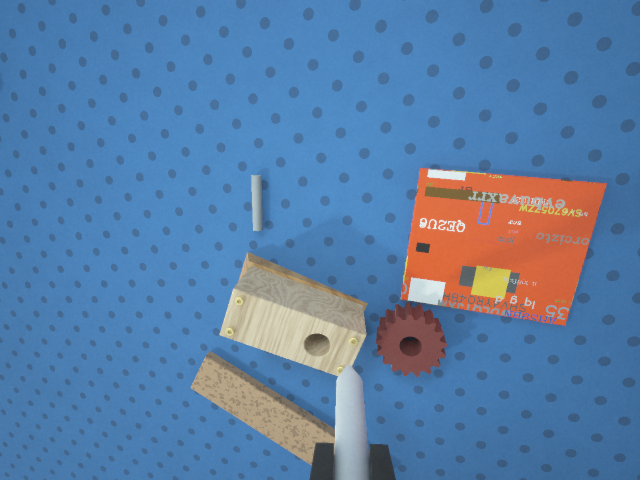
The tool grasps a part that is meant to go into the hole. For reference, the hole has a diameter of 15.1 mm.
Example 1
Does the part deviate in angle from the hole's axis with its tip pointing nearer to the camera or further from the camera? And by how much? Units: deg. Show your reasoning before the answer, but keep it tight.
Tip at x=348, y=367
50 mm back along its center line: x=351, y=456
If it were straight, that would be at x=351, y=456
The difference has a component of 0.0 px further from the camera
At about 2.1 px/mm, that's 0.0 / 2.1 = 0.0 mm
Its back end leans asin(0.0 / 50) = 0° that way
Answer: 0 degrees

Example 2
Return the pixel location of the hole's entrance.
x=317, y=345

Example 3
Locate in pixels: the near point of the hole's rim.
x=317, y=333

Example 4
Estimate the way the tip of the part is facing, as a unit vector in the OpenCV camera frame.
[0.07, -0.27, 0.96]

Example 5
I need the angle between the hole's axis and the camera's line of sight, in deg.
34 degrees

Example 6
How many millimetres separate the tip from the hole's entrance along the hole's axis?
16.8 mm

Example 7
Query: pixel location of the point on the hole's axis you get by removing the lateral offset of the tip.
x=314, y=364

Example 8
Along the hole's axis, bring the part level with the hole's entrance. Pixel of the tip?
x=348, y=348
